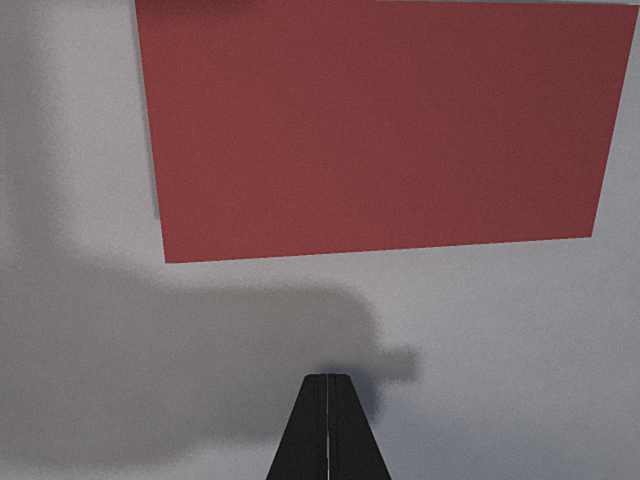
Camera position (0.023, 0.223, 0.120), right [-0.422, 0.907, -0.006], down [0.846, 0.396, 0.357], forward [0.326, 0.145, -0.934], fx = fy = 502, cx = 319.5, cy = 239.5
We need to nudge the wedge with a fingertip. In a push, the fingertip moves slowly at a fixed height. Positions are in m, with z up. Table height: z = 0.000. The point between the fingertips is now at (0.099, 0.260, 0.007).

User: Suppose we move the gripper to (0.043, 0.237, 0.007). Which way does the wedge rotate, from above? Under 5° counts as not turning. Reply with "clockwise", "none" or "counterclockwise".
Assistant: none

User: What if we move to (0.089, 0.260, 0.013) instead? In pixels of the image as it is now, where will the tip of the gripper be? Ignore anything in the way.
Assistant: (344, 364)
